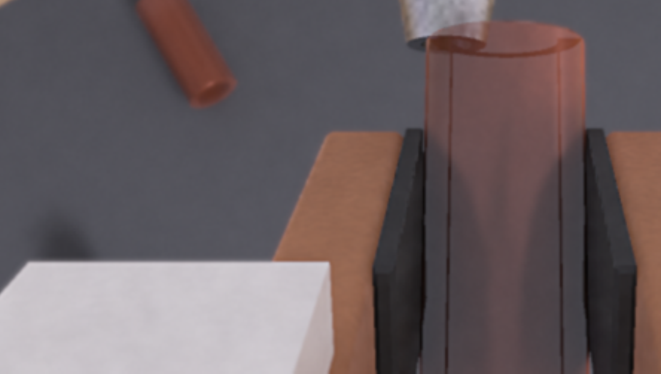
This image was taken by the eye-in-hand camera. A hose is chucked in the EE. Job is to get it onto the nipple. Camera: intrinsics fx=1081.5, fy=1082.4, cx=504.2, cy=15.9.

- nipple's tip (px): (446, 44)
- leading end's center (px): (505, 40)
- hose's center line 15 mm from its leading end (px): (504, 198)
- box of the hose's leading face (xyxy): [426, 19, 583, 58]
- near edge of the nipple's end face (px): (445, 35)
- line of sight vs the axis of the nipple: 76 deg
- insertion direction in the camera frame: [0.00, -0.97, 0.26]
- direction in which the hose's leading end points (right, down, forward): [0.00, -0.96, 0.27]
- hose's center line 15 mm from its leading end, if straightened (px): (505, 198)
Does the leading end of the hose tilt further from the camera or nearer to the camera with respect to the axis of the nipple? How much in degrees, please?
0 deg
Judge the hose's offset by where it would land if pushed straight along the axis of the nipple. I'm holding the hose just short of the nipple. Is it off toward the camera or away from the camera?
It's off toward the camera.
